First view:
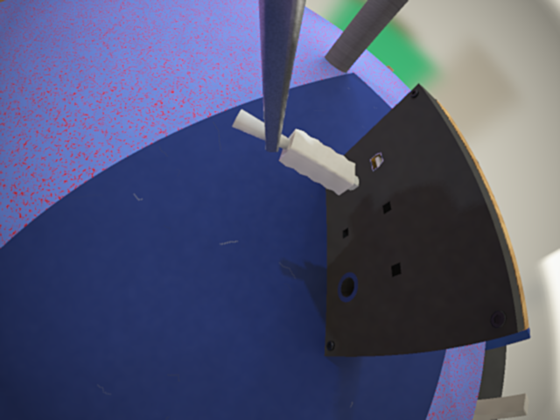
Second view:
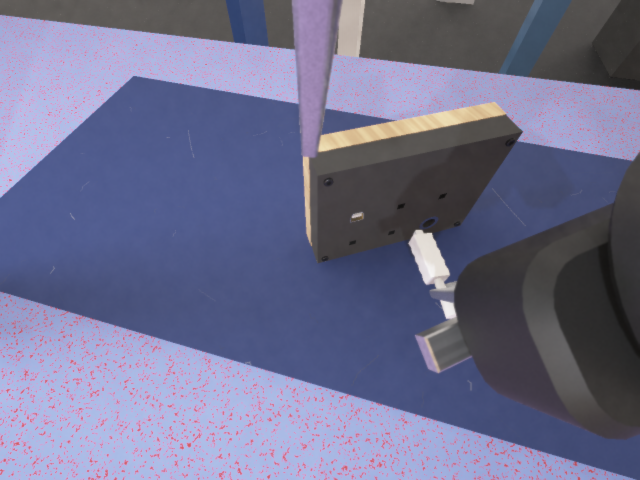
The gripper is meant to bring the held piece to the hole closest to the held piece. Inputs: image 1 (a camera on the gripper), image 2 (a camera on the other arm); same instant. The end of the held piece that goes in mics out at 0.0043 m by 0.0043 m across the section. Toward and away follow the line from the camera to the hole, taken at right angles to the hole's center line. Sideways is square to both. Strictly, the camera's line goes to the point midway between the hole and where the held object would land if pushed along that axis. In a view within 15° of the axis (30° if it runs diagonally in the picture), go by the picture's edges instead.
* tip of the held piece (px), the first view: (355, 184)
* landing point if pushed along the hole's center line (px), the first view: (391, 203)
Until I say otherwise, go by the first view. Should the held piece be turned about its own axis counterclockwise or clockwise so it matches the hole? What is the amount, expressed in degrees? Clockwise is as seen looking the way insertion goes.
Hard to tell from this view: probably between 23 deg clockwise and 11 deg counterclockwise. A closer look or another angle would help.
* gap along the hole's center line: 22.3 mm
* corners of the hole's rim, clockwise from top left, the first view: (382, 205), (389, 200), (391, 209), (383, 214)
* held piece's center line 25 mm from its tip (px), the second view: (432, 268)
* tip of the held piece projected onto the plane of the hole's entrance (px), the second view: (400, 203)
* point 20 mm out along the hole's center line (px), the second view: (415, 231)
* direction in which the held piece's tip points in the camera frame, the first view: [0.86, 0.41, 0.28]
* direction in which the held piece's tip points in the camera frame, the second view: [-0.18, -0.82, 0.54]
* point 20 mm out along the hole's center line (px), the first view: (355, 192)
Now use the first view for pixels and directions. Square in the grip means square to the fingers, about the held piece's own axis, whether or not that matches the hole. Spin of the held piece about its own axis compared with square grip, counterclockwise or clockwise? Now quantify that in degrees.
Hard to tell from this view: probably between 26 deg clockwise and 8 deg counterclockwise. A closer look or another angle would help.
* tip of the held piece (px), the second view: (417, 231)
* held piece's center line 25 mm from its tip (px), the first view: (304, 153)
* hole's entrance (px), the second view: (400, 206)
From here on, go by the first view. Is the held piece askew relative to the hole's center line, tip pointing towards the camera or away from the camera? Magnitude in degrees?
5 deg towards
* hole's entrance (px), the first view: (386, 207)
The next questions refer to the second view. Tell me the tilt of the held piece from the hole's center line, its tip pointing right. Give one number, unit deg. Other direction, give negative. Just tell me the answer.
6
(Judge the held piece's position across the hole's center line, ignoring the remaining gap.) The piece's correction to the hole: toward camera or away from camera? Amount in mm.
Away from camera, 3.0 mm.
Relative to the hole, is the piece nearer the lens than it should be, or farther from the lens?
Nearer
